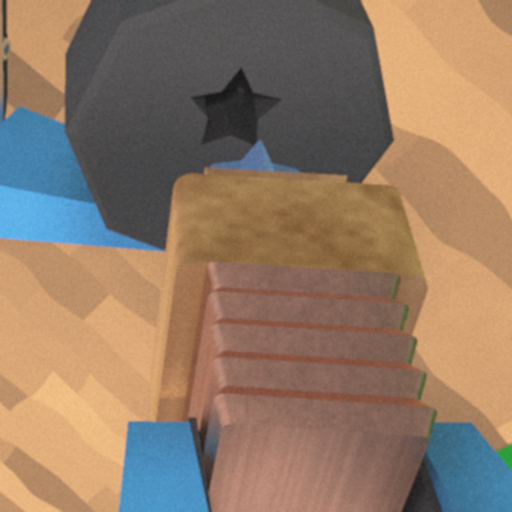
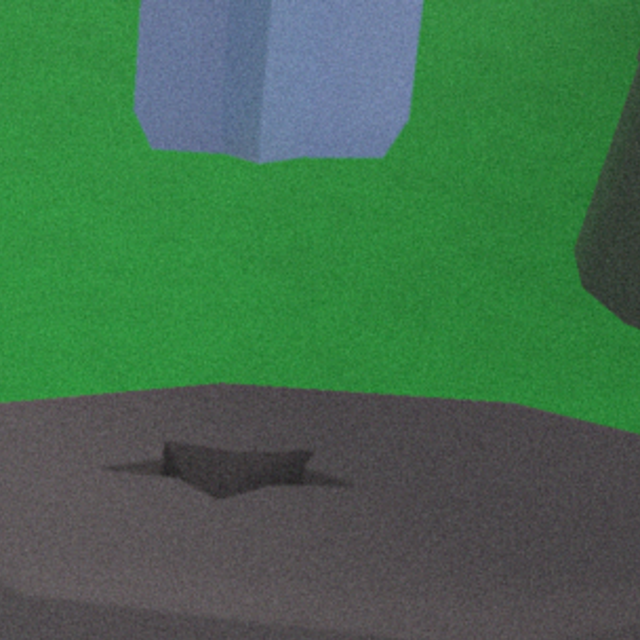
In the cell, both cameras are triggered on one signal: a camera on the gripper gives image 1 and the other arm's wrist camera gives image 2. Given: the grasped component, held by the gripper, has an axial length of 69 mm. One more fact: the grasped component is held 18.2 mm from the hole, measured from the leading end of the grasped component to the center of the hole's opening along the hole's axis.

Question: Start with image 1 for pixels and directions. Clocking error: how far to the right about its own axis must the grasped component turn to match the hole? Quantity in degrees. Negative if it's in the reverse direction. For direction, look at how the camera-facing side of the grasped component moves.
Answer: 0
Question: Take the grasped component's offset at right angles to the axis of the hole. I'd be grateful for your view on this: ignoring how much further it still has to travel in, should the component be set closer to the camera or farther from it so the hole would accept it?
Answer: closer
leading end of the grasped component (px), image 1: (252, 177)
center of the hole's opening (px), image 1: (234, 111)
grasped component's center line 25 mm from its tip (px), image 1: (264, 278)
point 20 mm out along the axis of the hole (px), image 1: (249, 178)
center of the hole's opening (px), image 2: (230, 468)
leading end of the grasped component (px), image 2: (268, 148)
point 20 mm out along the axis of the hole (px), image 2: (256, 115)
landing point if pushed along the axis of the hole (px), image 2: (244, 464)
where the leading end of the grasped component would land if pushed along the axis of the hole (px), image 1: (238, 117)
